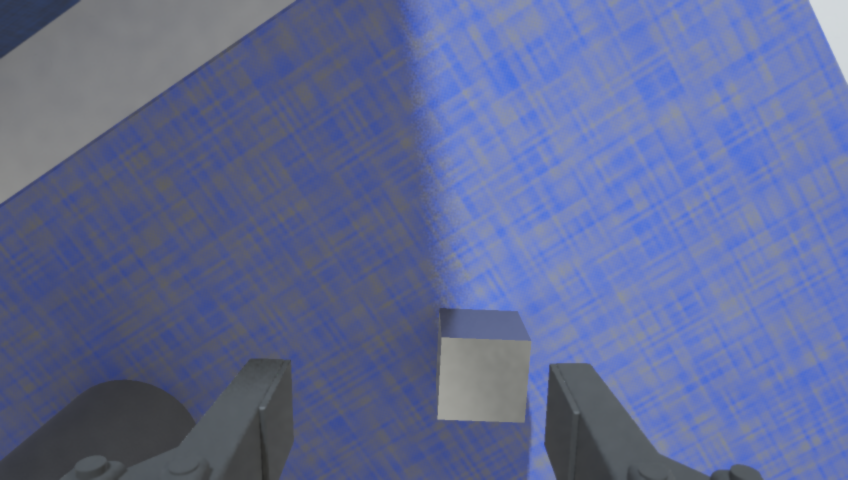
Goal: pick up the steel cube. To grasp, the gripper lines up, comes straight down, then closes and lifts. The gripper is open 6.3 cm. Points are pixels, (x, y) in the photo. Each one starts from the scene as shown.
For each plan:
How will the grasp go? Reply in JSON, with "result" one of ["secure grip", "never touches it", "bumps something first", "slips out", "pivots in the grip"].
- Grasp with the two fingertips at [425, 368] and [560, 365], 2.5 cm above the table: {"result": "secure grip"}
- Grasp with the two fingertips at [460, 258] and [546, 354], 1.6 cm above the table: {"result": "slips out"}
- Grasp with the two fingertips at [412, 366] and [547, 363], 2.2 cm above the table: {"result": "secure grip"}
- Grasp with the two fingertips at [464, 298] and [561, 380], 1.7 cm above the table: {"result": "slips out"}
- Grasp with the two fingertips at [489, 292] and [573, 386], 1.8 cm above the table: {"result": "slips out"}
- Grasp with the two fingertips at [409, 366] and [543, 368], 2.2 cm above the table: {"result": "secure grip"}
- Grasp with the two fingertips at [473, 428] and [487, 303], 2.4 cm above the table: {"result": "secure grip"}
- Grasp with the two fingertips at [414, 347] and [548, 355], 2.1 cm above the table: {"result": "secure grip"}
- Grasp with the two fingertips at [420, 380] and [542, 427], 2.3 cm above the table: {"result": "secure grip"}
